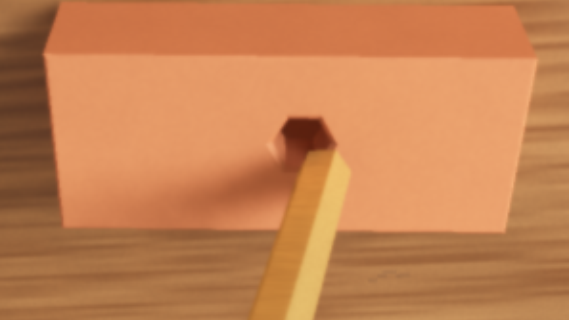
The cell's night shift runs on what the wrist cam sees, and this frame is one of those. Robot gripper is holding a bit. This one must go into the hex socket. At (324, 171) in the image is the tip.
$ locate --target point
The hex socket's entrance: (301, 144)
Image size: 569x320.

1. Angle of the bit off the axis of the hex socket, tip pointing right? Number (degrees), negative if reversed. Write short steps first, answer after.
Tip at (324, 171)
30 mm back along its center line: (290, 283)
If it were straight, that would be at (337, 301)
The difference has a component of 44.6 px left
At about 8.92 px/mm, that's 44.6 / 8.92 = 5.0 mm
Its back end leans asin(5.0 / 30) = 10° that way, so its tip points right
=> 10
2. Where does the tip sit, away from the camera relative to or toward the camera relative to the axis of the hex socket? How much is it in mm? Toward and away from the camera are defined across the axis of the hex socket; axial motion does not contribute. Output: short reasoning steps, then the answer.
Tip at (324, 171), hex socket at (301, 144)
Gap along the axis ≈ 2.4 mm
Pushed straight in, it lands at (323, 162)
Its miss has a component of 20.0 px away from the camera
Scale that way ≈ 6.79 px/mm
Offset = 20.0 / 6.79 = 2.9 mm
=> away, 2.9 mm
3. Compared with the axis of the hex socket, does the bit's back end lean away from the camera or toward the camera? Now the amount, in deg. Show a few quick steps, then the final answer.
Tip at (324, 171)
30 mm back along its center line: (290, 283)
If it were straight, that would be at (337, 301)
The difference has a component of 19.7 px toward the camera
At about 7.35 px/mm, that's 19.7 / 7.35 = 2.7 mm
Its back end leans asin(2.7 / 30) = 5° that way, so its tip points away from the camera
=> toward, 5°
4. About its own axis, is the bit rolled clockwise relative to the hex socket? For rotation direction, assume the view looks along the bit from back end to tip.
no
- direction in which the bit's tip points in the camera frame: [0.20, -0.59, 0.78]
